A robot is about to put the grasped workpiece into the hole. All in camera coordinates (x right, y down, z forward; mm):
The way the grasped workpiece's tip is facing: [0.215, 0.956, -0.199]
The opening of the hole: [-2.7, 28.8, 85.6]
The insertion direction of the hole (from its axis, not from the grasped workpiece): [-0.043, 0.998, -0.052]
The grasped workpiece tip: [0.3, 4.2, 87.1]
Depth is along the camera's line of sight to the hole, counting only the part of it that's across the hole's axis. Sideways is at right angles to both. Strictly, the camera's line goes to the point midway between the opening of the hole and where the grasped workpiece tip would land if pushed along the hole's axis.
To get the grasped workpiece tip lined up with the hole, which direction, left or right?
Left
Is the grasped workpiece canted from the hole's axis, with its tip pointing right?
Yes
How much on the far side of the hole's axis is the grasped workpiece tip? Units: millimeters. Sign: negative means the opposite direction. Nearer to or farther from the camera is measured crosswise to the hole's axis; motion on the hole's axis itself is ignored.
+0.2
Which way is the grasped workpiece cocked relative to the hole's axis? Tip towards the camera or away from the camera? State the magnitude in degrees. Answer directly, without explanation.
9° towards
